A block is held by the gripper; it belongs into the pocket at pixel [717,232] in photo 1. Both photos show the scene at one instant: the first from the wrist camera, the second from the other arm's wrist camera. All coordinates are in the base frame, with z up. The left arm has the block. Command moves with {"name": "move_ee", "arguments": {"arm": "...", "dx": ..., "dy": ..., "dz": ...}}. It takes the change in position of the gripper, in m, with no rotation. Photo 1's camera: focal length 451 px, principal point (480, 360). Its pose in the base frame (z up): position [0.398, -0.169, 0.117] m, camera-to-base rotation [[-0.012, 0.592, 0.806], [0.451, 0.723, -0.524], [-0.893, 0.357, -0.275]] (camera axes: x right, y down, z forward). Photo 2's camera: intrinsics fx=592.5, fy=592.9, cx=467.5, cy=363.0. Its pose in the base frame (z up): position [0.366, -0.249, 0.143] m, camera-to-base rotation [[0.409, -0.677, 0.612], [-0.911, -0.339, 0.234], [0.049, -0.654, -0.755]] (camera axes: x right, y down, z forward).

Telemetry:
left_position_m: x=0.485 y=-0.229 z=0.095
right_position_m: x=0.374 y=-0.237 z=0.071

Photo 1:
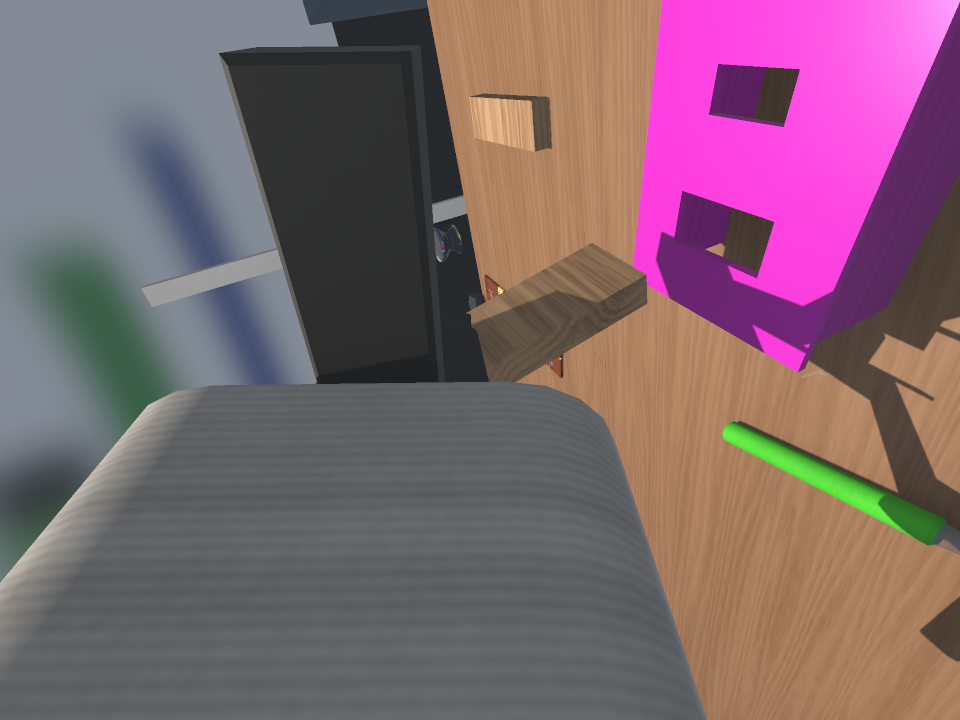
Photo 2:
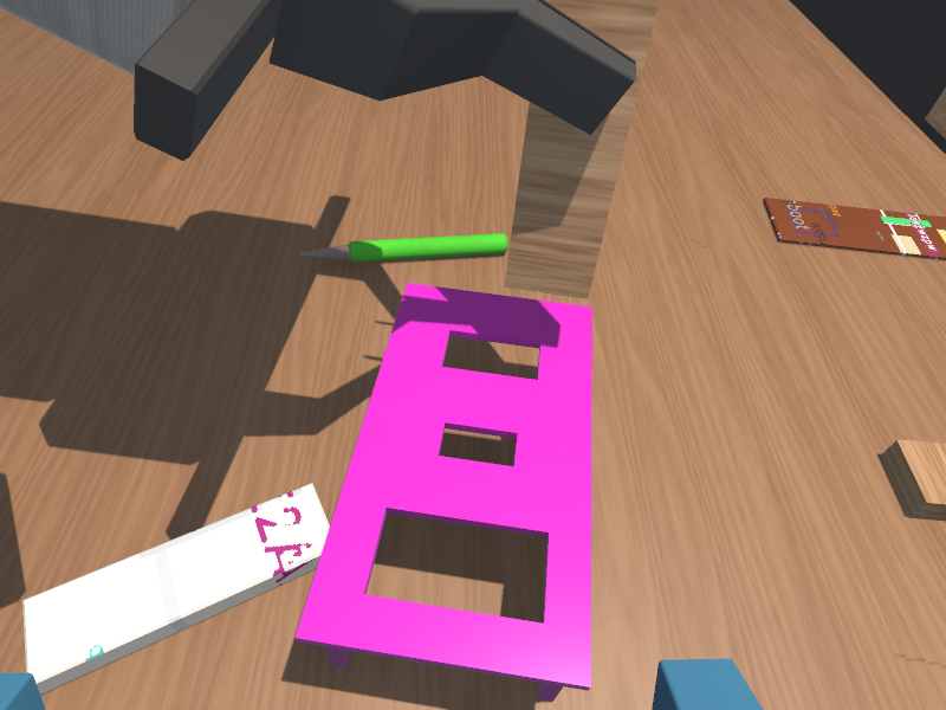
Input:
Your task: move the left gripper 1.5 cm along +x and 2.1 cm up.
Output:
{"name": "move_ee", "arguments": {"arm": "left", "dx": 0.015, "dy": 0.000, "dz": 0.021}}
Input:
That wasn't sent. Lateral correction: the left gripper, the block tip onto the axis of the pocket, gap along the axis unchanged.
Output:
{"name": "move_ee", "arguments": {"arm": "left", "dx": -0.011, "dy": 0.008, "dz": 0.000}}
